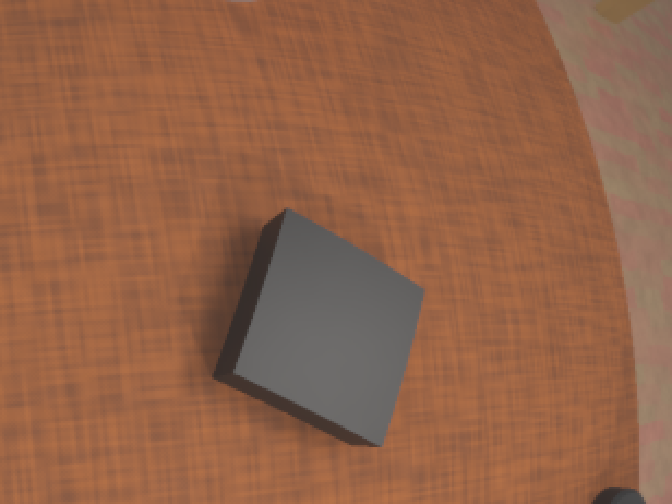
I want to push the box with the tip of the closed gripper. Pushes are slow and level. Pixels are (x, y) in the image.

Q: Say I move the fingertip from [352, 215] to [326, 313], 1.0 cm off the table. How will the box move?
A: It slides along with almost no turn.

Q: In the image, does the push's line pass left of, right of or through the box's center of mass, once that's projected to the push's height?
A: Through it

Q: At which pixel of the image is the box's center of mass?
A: [324, 331]
